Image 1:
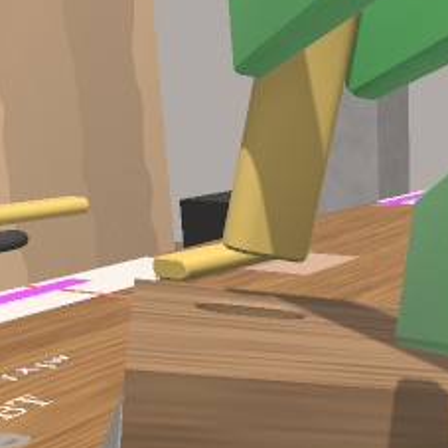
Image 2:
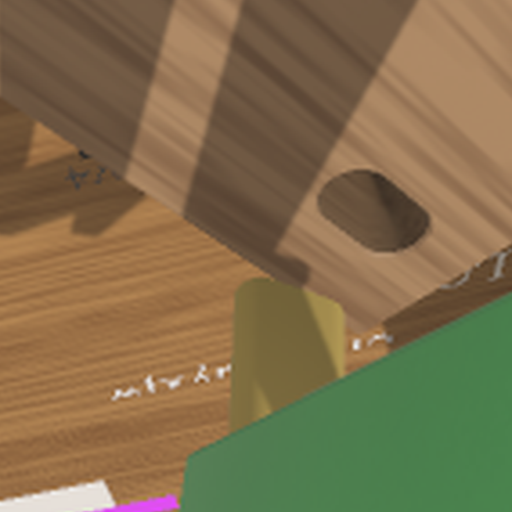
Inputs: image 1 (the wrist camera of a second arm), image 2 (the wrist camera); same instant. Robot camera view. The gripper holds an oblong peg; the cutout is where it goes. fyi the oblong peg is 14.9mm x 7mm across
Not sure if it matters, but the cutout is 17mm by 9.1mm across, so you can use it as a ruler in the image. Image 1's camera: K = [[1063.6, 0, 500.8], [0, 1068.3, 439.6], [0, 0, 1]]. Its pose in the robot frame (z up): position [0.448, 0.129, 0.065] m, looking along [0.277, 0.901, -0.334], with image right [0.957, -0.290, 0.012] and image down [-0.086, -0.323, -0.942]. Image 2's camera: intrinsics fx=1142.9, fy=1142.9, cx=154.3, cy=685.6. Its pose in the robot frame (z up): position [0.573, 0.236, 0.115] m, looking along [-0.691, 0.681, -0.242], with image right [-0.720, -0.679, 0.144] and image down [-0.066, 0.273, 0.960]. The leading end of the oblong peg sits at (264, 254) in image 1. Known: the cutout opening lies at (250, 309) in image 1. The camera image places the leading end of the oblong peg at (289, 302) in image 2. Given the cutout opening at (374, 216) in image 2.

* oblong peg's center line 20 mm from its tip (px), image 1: (288, 134)
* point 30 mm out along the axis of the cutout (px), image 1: (268, 112)
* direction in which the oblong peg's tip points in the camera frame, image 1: [-0.25, 0.94, 0.23]
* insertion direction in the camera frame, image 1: [-0.16, 0.94, 0.29]
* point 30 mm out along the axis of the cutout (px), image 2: (399, 421)
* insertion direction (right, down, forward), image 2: [-0.03, -0.94, 0.34]
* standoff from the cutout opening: 6.8 mm
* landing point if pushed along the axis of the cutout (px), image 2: (285, 259)
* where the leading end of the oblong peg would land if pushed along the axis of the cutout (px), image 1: (260, 295)
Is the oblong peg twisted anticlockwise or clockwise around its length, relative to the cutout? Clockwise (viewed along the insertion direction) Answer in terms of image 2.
anticlockwise
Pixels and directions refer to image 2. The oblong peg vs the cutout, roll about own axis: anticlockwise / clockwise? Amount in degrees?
21.0° anticlockwise
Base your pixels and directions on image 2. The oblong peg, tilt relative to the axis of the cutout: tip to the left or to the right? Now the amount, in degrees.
4.4° right
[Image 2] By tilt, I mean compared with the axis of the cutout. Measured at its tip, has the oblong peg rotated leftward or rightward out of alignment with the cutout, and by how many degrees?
Rightward, 4.4°
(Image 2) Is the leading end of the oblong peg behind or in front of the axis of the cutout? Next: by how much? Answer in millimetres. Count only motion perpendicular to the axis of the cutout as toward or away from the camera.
5.1 mm behind
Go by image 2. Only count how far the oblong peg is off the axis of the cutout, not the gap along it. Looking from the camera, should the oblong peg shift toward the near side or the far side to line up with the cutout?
Near side
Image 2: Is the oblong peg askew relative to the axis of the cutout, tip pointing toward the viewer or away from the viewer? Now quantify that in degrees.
4.5° away
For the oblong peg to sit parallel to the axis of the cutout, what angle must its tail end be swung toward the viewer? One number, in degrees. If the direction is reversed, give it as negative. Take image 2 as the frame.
-4.5
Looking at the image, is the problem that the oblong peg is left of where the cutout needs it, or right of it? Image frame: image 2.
It's left of it.
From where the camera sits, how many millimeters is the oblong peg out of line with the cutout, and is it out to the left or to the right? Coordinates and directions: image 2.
11.7 mm, to the left
